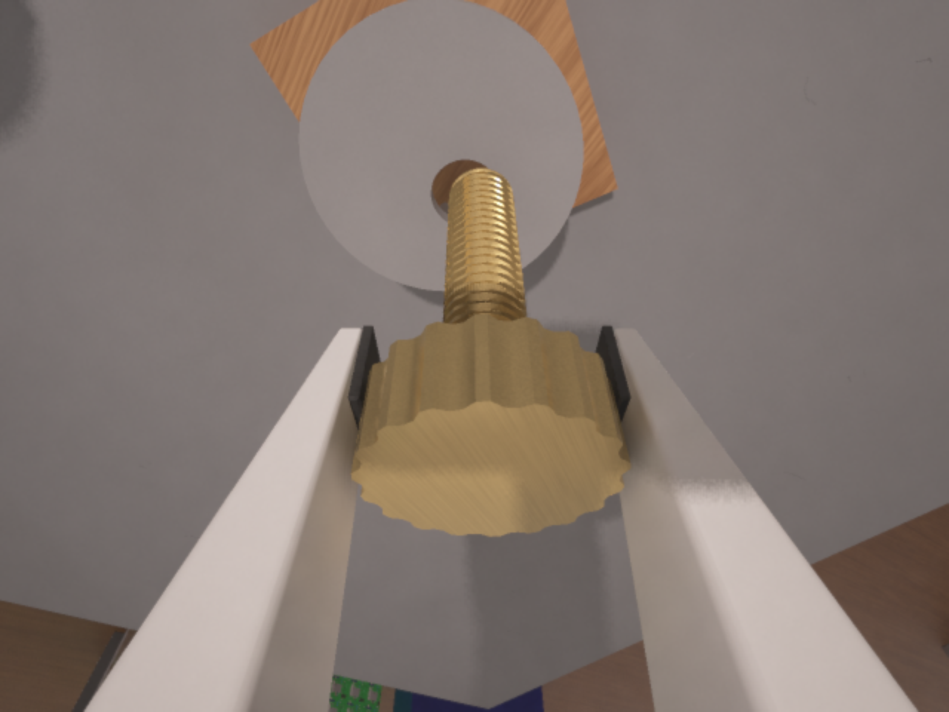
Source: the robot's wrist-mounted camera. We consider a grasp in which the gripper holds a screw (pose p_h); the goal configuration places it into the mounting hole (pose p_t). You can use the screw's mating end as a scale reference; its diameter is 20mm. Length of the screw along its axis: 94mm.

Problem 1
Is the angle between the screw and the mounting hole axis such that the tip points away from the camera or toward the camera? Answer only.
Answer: Toward
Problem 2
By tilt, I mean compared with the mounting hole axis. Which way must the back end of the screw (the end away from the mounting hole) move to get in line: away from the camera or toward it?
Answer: Toward it
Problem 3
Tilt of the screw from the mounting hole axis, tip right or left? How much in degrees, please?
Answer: Left, 1°
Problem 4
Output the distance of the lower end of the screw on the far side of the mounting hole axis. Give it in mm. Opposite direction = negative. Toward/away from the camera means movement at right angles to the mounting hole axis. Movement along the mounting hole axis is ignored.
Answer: 0.1
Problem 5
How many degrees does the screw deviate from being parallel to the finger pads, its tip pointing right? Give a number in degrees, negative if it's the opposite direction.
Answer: 0
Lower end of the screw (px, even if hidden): (481, 197)
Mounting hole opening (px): (465, 195)
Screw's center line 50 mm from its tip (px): (484, 310)
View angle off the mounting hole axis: 21°
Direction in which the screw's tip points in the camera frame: [-0.01, -0.75, 0.67]
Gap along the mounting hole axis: 1.5 mm
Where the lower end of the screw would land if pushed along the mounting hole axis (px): (481, 195)
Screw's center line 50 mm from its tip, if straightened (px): (483, 283)
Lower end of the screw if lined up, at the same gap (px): (465, 196)
